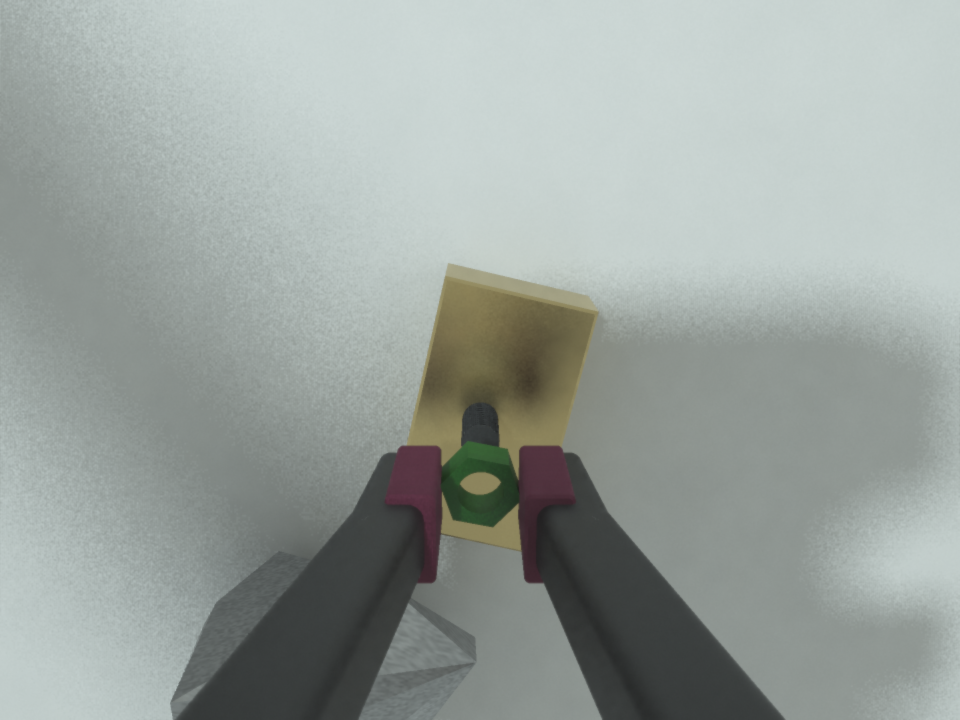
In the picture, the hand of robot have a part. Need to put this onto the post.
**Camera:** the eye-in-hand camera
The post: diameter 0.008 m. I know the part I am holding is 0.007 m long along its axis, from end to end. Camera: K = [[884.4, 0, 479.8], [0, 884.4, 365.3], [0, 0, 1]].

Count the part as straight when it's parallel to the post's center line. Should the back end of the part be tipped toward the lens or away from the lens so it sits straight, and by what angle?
Toward the lens, 6°
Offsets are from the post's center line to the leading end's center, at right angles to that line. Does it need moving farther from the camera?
No.
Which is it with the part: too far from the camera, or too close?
Too far from the camera, 1 mm.
